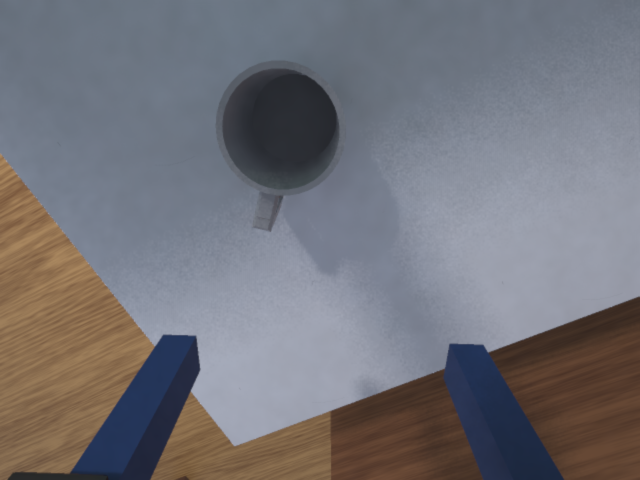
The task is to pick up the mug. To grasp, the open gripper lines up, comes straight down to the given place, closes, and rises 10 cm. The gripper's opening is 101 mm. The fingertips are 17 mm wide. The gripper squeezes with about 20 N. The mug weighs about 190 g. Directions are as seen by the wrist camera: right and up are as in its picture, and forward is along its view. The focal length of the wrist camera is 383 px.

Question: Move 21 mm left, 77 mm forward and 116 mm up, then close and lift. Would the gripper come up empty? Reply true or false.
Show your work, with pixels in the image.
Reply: Open fingertips: (204, 125) and (369, 129)
Their height above the table: 54 mm
Way in: clear.
The fingers overlap it by 35 mm from their tips.
Width at the pads: 68 mm
Once gripped, the pads press on it head-on.
Weight: about 190 g
Center of mass: (287, 133), 6 mm horizontally from the middle of where it's gripped
The pads can hold that.
Answer: false
